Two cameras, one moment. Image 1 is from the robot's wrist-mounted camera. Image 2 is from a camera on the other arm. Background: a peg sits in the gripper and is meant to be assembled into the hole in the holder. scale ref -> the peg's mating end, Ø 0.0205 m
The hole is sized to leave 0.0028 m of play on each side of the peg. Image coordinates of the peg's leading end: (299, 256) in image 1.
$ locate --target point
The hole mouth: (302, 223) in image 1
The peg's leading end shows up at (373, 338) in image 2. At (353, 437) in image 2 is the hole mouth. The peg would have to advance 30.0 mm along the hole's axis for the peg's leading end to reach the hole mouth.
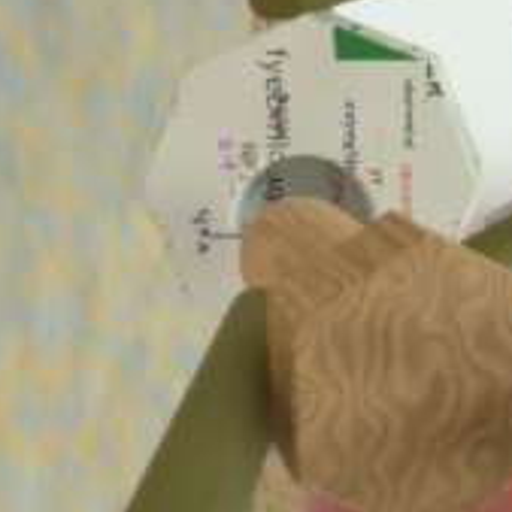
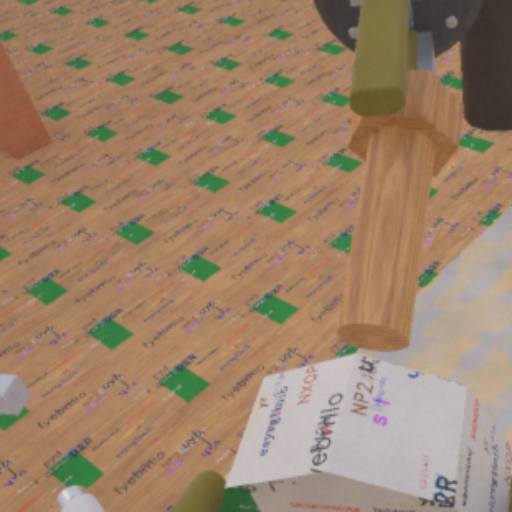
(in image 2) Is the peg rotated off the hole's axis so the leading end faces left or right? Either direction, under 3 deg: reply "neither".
Right
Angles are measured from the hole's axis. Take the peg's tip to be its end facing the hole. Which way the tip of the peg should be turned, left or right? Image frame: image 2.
It should be turned to the left.
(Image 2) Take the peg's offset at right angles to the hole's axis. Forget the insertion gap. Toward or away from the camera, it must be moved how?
Away from the camera
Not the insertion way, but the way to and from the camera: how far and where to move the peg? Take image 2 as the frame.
3.8 mm farther from the camera
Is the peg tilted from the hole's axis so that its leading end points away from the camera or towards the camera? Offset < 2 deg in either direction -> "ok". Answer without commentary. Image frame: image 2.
Away
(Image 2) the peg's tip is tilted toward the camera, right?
no
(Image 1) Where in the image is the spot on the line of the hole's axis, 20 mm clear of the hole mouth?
(286, 244)
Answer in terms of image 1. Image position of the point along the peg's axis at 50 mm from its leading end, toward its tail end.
(368, 325)
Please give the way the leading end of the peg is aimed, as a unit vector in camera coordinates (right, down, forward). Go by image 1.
[-0.30, -0.04, 0.95]
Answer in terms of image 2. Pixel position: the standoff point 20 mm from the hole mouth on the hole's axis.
(368, 375)
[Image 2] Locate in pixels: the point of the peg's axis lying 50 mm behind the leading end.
(396, 184)
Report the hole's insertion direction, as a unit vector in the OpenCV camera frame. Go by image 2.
[-0.15, 0.76, -0.63]
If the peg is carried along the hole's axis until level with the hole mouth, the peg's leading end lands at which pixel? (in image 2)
(351, 428)
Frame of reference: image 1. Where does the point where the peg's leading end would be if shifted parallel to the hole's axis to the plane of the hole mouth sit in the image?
(323, 222)
